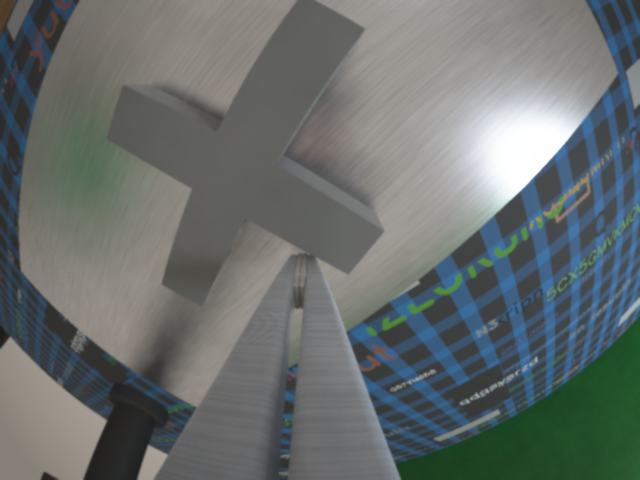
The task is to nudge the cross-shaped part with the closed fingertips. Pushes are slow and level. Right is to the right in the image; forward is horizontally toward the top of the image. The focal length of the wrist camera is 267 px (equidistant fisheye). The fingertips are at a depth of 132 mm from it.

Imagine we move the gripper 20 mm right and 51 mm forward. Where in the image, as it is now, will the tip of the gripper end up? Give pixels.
(348, 160)

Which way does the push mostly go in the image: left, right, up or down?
up

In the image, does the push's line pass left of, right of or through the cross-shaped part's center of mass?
Right of it

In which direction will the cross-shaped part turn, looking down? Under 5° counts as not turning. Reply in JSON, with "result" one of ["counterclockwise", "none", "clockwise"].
{"result": "counterclockwise"}
